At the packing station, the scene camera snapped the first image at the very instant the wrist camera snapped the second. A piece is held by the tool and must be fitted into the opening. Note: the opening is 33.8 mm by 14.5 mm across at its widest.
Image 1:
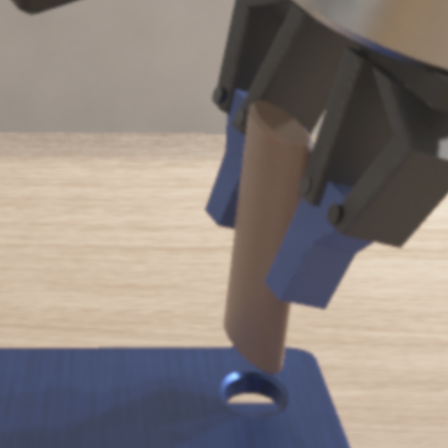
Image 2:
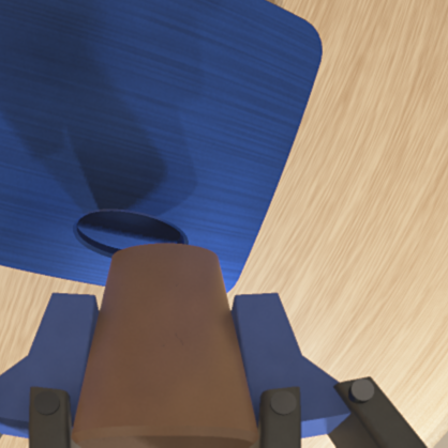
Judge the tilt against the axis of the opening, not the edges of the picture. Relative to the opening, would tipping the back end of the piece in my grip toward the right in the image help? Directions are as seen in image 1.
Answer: No
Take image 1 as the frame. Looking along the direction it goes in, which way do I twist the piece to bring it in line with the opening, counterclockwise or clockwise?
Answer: Twist it 19° clockwise.
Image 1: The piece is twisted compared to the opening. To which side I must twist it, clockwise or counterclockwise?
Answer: Clockwise
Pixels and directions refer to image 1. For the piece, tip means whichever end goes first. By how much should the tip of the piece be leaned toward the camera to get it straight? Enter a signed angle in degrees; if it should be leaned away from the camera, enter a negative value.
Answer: 13°
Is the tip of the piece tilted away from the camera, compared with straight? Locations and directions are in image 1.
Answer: Yes
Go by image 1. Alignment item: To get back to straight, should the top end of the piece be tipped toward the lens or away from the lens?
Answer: The top end should be tipped 13° away from the lens.
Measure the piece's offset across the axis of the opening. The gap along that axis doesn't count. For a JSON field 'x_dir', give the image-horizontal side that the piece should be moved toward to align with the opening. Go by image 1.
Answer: right
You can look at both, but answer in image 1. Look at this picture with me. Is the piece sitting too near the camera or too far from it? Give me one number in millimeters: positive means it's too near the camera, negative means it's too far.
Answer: -7.7 mm
